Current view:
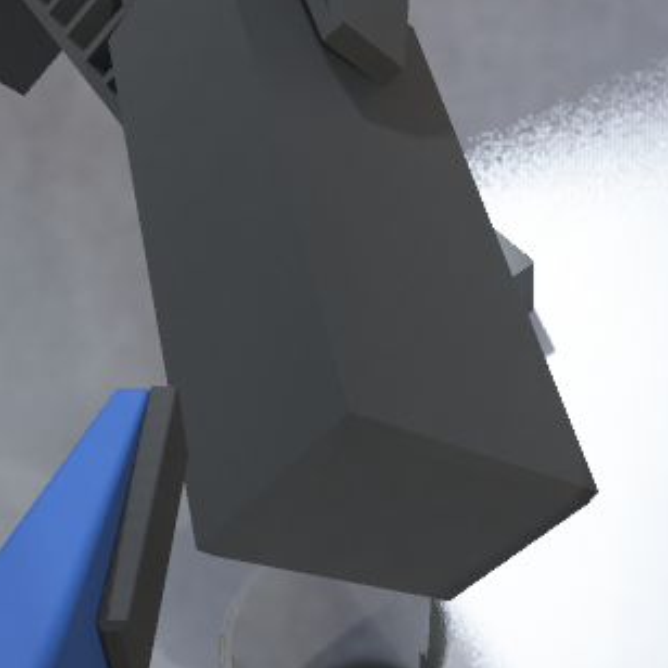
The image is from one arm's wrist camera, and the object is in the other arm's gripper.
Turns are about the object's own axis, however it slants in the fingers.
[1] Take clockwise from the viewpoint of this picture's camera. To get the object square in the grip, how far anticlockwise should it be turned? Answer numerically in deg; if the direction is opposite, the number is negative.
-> -6
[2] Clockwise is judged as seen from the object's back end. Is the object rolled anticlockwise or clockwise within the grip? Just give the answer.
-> Clockwise
